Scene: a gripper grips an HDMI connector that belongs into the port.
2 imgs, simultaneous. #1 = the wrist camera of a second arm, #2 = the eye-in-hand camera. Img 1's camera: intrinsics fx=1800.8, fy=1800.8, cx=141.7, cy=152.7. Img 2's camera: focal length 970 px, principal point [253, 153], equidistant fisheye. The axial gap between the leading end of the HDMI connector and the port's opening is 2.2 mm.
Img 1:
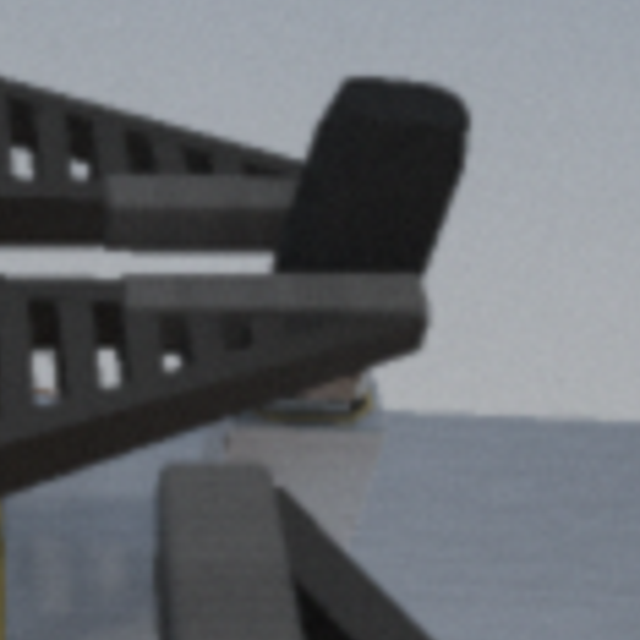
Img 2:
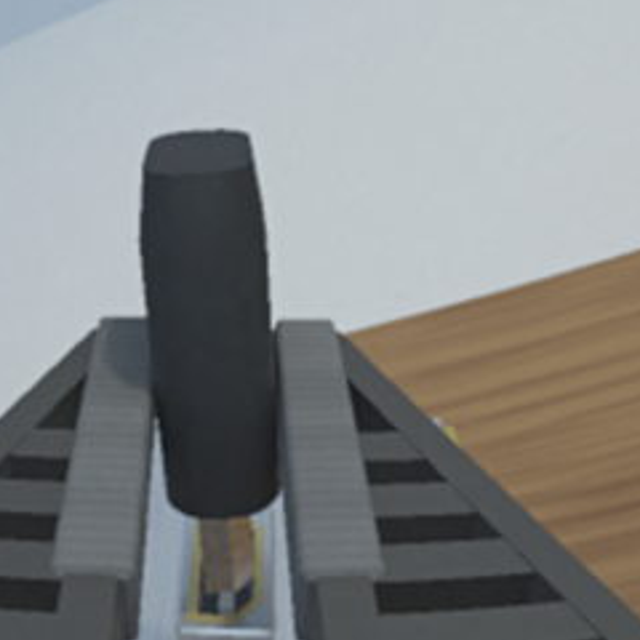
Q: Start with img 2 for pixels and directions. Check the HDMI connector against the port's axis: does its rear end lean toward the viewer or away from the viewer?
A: Away
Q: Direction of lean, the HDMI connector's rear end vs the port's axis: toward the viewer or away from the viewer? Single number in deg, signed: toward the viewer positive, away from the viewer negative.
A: -4
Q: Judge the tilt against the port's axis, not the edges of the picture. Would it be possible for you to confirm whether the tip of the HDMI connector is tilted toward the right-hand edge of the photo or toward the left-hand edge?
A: It is tilted toward the right-hand edge.
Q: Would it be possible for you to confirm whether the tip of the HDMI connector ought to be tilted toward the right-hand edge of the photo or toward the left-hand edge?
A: It ought to be tilted toward the left-hand edge.
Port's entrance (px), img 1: [304, 398]
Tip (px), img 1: [307, 386]
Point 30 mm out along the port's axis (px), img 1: [360, 203]
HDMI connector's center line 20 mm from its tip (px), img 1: [354, 250]
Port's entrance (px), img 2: [227, 562]
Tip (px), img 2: [229, 547]
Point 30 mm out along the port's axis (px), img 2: [234, 295]
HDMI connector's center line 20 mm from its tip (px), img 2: [214, 367]
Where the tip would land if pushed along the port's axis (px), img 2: [229, 563]
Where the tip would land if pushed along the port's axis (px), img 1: [303, 399]
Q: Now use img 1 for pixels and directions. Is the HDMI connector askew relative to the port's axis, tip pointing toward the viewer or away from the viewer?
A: Toward
